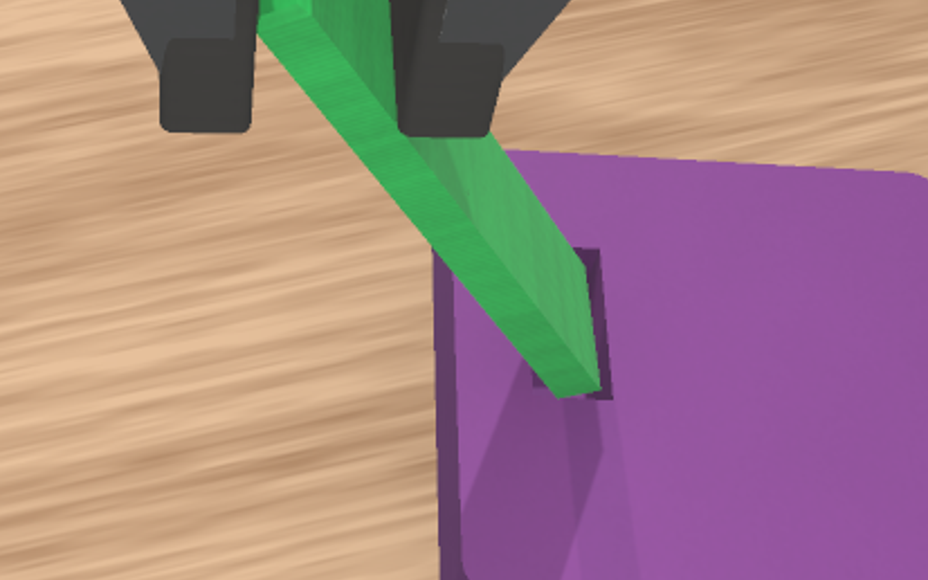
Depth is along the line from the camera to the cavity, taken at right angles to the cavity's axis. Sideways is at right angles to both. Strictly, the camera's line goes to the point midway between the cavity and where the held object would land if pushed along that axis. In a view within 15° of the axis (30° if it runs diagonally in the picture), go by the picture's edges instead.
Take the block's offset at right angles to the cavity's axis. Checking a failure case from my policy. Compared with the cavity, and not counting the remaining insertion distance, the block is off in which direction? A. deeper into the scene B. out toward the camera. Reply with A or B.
B

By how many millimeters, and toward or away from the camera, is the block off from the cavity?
3.0 mm toward the camera.

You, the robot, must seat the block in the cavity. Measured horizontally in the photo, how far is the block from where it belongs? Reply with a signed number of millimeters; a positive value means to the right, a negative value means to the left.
+1.3 mm

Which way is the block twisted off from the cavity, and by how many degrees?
Counterclockwise, 2°

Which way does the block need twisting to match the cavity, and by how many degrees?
Clockwise, 2°

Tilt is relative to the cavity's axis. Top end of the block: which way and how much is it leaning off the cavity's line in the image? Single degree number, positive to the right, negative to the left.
-27°
